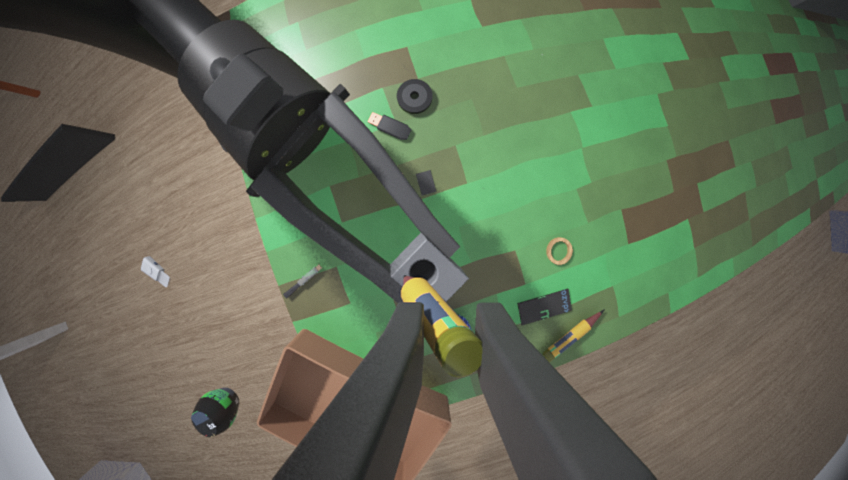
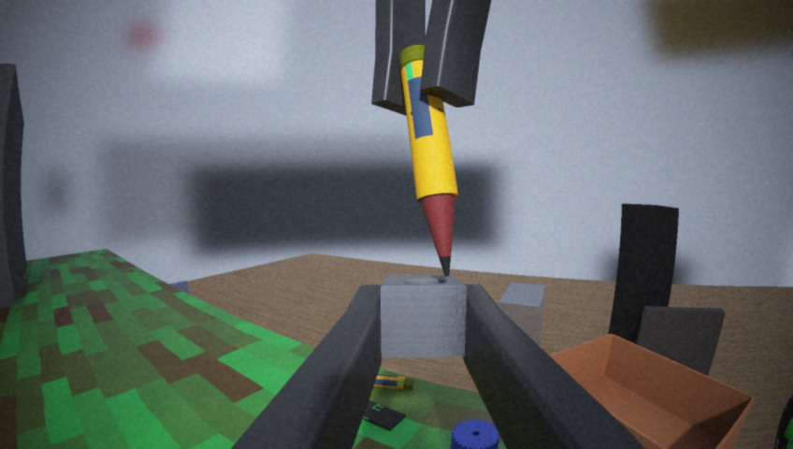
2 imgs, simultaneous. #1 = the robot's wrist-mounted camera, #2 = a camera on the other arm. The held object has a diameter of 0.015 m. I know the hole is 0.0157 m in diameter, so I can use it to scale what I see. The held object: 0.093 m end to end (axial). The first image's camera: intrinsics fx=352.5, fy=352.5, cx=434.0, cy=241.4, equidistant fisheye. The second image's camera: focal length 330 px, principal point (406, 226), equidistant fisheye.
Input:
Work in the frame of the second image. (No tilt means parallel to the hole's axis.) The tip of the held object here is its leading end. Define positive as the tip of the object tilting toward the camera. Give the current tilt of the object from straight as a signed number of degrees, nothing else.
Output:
5.5

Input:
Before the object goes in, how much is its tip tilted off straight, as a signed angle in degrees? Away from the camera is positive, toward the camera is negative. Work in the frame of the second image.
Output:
-5.5°

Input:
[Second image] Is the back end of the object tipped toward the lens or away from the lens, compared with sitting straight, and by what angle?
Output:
Away from the lens, 5.5°

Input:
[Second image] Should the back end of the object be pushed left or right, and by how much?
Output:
Right, 6.7°

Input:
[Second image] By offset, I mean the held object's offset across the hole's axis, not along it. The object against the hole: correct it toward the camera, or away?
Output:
away

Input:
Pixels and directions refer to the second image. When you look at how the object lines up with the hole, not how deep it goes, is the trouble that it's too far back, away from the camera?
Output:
No

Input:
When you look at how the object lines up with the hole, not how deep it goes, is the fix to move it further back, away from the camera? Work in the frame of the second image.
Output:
Yes

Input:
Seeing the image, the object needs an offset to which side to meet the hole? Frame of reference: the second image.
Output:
The left

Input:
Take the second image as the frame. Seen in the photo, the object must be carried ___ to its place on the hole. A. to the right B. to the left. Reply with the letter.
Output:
B
